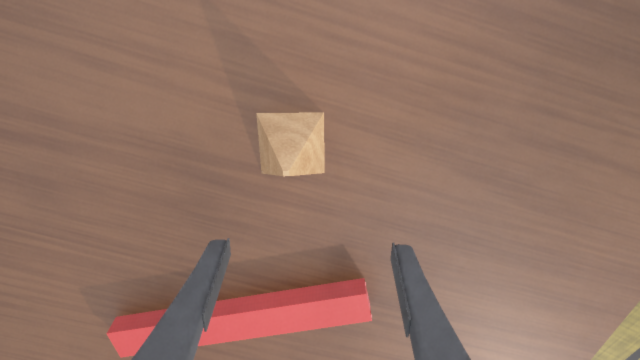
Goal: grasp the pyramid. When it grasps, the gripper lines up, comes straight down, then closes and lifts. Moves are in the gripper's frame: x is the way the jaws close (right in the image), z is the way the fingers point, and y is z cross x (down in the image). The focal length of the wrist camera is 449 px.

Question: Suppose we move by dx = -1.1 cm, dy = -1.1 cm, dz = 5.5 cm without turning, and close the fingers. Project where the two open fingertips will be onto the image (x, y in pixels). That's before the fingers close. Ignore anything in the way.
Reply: [228, 157] and [355, 160]

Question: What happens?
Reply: It's held firmly, and lifts cleanly.

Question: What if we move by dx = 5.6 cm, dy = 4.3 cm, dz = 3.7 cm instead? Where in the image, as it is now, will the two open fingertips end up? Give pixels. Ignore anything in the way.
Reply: [364, 277] and [486, 280]

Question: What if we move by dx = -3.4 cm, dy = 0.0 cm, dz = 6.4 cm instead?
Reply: [186, 168] and [306, 171]
